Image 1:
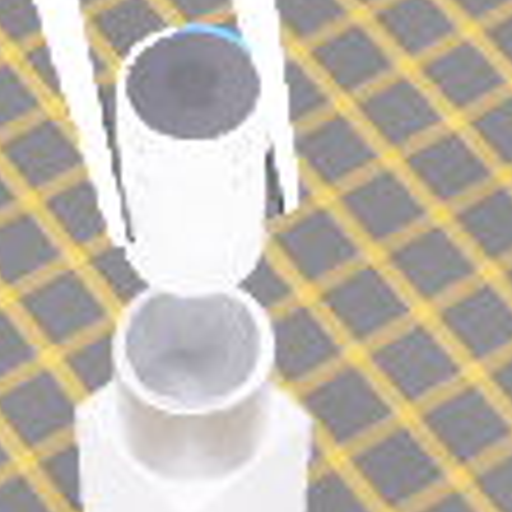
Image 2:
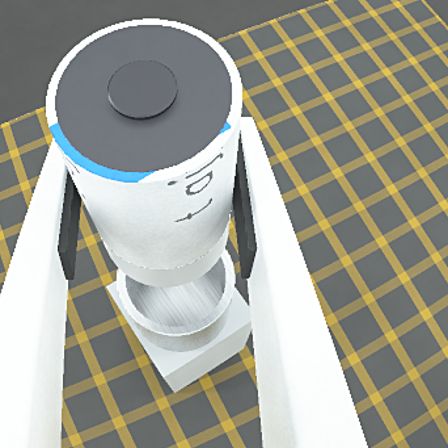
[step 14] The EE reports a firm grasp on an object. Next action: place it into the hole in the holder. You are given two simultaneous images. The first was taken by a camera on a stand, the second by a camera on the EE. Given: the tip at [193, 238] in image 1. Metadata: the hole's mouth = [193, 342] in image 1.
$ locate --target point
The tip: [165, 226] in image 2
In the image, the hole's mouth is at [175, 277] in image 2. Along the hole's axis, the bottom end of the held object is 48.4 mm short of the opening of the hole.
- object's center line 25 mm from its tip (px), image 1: [193, 179]
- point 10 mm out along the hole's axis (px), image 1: [193, 322]
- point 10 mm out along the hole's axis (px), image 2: [173, 268]
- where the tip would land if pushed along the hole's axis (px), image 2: [175, 278]
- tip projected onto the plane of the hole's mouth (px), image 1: [193, 341]

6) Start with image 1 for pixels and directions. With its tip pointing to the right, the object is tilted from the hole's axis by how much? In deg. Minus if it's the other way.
0
